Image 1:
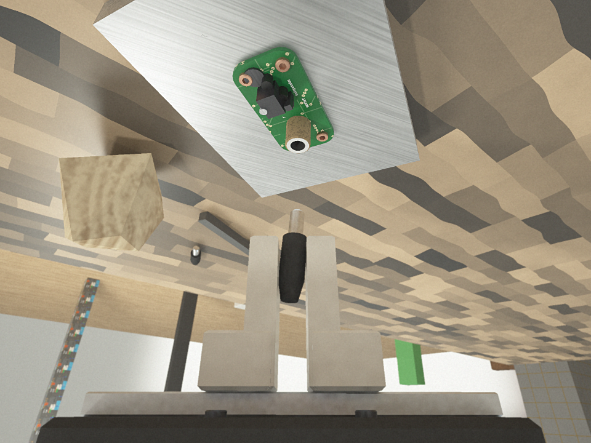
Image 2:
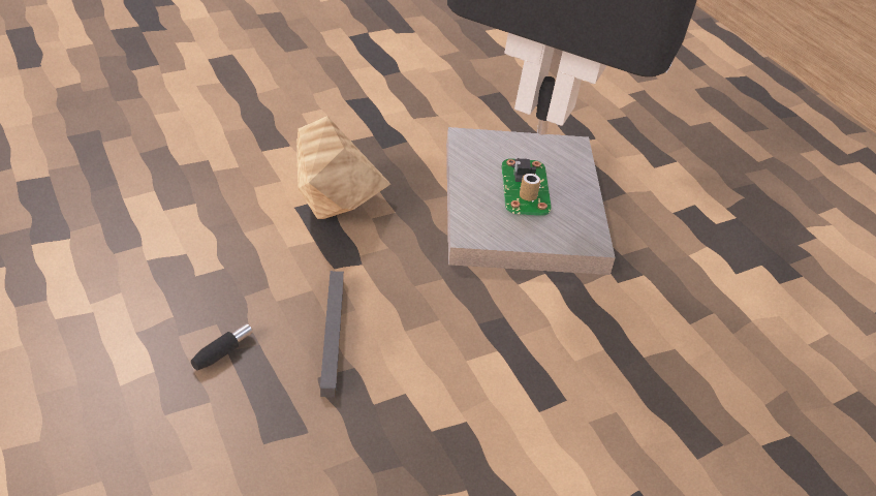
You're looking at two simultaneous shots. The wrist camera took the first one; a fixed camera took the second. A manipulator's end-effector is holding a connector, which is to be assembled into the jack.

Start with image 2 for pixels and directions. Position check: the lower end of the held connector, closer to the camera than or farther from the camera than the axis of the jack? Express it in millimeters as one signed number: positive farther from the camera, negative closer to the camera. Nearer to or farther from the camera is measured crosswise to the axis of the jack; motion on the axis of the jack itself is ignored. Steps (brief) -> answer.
Image 2: tip at [541, 133], jack at [531, 178]
Image 1: tip at [297, 211], jack at [297, 145]
Let g be the gap along the axis, d the offset away from image 2's camera, and s the offset to the right in image 2
s ≈ 0.8 mm
In image 2 it looks 25.4 mm out along the axis: 0.8 g + 0.59 d = 25.4
In image 1 it looks 24.1 mm out along the axis: 0.75 g - 0.64 d - 0.17 s = 24.1
Solving: g = 32.0 mm, d = -0.4 mm
Answer: -0.4
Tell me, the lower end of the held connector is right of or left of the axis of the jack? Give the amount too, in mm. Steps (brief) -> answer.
Tip at [541, 133], jack at [531, 178]
Gap along the axis ≈ 32.0 mm
Pushed straight in, it lands at [532, 179]
Its miss has a component of 1.4 px right
Scale that way ≈ 1.75 px/mm
Offset = 1.4 / 1.75 = 0.8 mm
Answer: right, 0.8 mm
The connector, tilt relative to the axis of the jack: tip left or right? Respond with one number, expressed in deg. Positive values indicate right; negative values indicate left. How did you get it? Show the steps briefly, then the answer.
Tip at [541, 133]
30 mm back along its center line: [548, 85]
If it were straight, that would be at [551, 86]
The difference has a component of 2.7 px left
At about 1.9 px/mm, that's 2.7 / 1.9 = 1.4 mm
Its tail end leans asin(1.4 / 30) = 3° that way, so its tip points right
Answer: 3
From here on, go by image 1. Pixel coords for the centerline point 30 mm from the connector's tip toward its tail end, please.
[290, 289]
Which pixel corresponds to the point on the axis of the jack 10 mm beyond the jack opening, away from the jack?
[297, 164]
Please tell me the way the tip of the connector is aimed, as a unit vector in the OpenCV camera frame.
[0.08, -0.87, 0.49]
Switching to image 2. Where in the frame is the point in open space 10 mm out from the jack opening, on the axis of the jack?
[534, 164]
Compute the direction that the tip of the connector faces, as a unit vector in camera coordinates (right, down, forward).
[-0.04, 0.76, 0.65]
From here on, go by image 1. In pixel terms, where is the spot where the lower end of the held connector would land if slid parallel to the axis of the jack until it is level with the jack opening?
[299, 146]
